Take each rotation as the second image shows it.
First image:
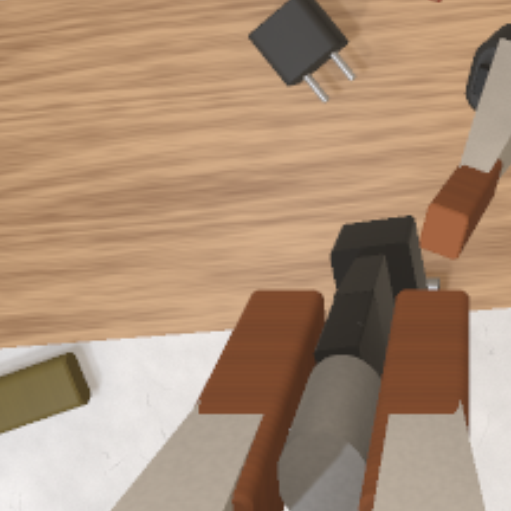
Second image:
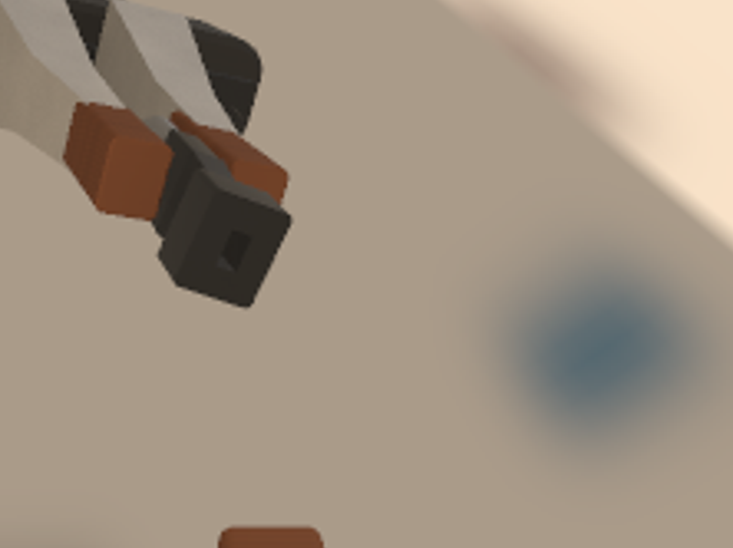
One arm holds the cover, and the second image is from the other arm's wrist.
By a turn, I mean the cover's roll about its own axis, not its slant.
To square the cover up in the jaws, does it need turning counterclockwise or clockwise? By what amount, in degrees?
counterclockwise, 9°
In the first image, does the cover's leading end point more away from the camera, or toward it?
away
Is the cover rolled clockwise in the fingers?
yes
